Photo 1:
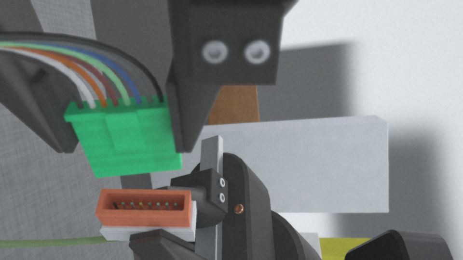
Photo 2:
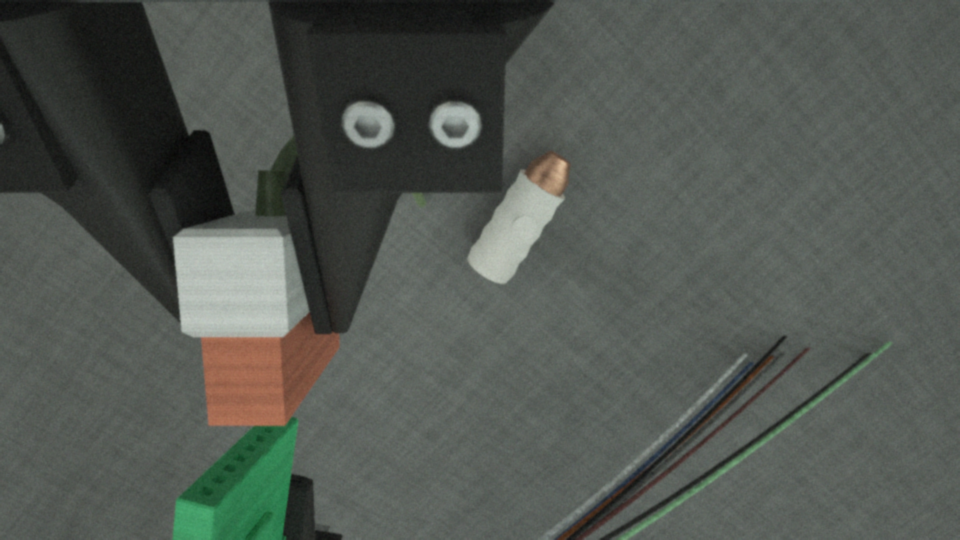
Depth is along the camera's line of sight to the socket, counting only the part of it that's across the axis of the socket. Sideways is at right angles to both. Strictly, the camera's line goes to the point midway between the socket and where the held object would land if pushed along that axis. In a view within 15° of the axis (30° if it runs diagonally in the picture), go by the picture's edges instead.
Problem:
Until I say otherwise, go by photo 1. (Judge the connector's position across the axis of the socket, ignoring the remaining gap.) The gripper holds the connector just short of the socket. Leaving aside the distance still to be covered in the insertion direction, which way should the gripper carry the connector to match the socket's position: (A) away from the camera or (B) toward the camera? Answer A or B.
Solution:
B

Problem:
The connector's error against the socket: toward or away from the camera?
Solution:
Away

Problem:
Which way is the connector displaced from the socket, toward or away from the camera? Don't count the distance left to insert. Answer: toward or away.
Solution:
away

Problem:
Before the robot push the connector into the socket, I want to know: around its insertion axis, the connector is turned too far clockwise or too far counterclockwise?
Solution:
Too far counterclockwise

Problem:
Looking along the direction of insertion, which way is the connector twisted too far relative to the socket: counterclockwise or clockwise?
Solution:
counterclockwise

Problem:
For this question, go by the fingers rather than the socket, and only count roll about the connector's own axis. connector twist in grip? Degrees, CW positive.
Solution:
-8°

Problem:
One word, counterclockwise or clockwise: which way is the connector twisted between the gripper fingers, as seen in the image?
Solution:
counterclockwise

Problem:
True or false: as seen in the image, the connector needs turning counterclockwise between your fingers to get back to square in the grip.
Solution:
False

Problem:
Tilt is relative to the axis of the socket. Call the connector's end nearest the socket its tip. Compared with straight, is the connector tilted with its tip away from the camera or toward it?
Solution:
It's tilted with its tip toward the camera.

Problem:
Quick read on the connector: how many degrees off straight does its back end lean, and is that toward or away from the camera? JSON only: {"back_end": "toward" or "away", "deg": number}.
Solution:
{"back_end": "away", "deg": 11}

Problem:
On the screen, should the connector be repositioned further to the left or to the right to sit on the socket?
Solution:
It should be repositioned further to the left.

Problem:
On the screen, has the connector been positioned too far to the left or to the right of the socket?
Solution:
It has been positioned too far to the right.

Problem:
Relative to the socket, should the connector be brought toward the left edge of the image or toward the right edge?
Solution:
It should be brought toward the left edge.
